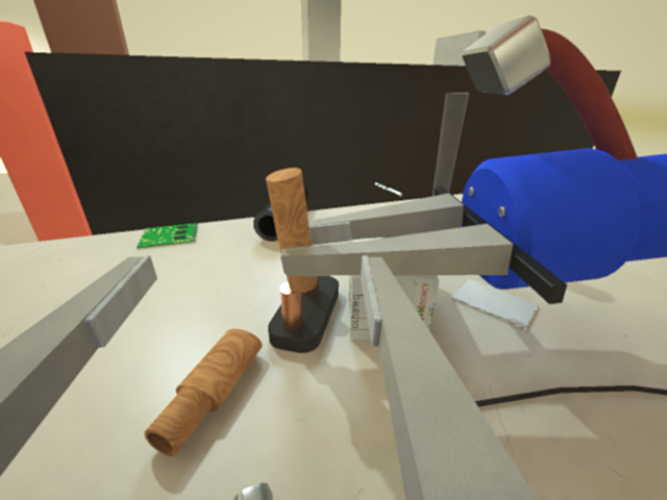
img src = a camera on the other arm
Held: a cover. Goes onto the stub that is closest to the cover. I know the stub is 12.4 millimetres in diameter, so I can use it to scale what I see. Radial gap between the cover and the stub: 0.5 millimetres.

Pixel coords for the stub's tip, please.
(290, 287)
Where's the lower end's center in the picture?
(302, 284)
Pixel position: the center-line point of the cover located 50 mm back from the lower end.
(289, 203)
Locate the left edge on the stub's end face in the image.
(280, 288)
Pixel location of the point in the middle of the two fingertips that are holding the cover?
(284, 248)
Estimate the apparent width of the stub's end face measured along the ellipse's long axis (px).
21 px
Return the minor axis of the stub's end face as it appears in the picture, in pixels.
12 px
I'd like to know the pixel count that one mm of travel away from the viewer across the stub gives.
0.9
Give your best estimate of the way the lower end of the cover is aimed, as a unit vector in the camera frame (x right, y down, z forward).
[0.10, 0.88, 0.46]
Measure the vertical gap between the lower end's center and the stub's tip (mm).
2 mm
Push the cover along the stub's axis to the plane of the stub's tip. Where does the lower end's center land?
(302, 287)
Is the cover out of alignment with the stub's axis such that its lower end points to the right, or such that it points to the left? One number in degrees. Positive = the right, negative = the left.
6
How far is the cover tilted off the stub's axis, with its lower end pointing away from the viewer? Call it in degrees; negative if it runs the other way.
-1
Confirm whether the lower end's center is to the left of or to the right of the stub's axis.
Right
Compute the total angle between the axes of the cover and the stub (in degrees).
6°
